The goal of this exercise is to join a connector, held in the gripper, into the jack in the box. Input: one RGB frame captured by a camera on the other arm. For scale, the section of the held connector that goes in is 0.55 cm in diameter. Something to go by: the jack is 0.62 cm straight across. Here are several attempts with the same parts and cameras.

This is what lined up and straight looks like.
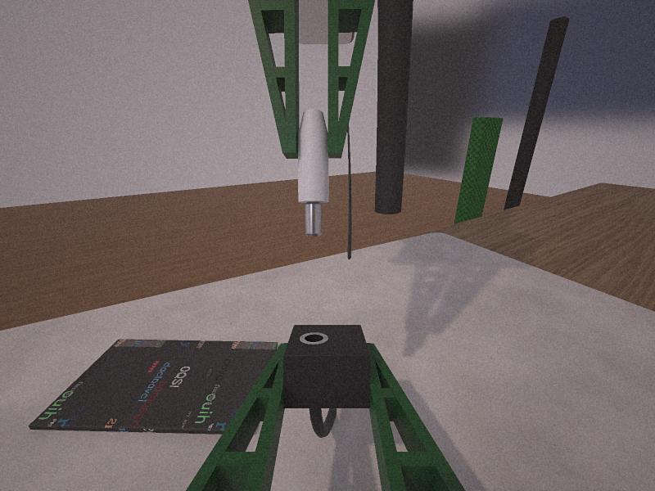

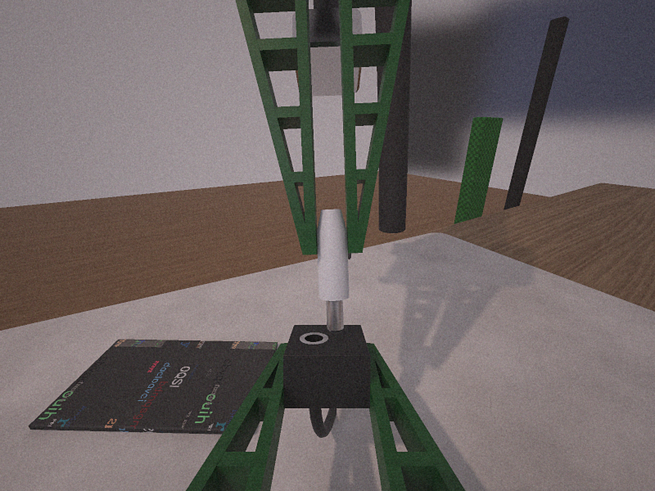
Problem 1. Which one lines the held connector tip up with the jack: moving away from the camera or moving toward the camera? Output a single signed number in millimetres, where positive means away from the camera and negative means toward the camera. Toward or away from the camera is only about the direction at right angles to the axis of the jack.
2.1
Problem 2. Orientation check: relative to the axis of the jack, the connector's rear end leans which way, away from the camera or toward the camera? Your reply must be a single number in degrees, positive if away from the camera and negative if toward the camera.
0
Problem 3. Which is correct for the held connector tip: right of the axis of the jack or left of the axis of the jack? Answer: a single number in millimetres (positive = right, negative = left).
7.1
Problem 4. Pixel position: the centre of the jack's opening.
(313, 338)
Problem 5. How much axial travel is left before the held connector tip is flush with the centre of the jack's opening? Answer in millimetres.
3.6 mm
